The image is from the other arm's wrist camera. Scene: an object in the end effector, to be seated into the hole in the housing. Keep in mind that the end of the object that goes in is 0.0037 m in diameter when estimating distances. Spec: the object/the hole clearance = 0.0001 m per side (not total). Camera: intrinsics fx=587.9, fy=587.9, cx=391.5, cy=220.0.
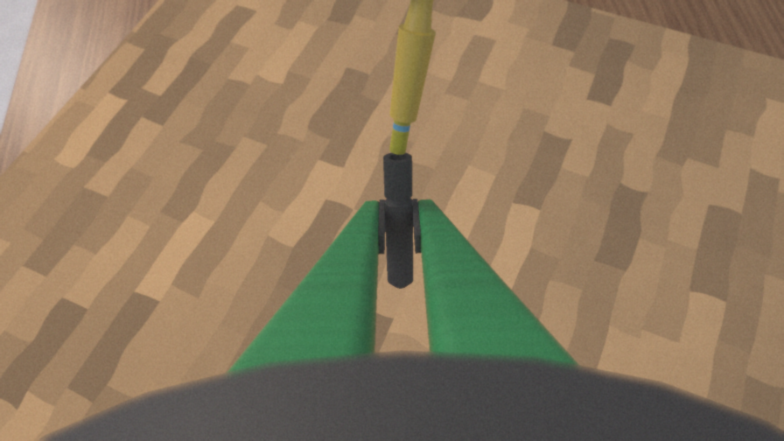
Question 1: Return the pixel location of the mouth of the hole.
(397, 157)
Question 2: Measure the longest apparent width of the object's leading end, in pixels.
17 px
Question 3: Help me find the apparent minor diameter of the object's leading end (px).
6 px
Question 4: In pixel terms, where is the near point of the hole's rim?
(397, 160)
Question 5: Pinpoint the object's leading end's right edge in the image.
(405, 152)
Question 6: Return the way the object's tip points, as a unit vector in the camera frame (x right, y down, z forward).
[-0.14, 0.86, 0.49]
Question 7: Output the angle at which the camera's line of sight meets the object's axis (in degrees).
67°
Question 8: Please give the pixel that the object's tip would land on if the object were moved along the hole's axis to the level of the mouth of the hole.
(397, 157)
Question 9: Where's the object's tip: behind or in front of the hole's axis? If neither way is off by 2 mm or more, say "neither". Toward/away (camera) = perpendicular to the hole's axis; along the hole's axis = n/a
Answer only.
neither
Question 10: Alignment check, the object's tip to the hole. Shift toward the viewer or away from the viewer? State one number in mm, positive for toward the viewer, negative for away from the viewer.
0.0
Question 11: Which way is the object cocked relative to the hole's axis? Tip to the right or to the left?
left
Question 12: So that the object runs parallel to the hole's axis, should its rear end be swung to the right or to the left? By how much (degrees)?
left, 10°
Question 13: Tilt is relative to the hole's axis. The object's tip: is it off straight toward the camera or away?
Away, by 2°.
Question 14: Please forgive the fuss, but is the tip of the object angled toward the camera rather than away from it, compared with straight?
No
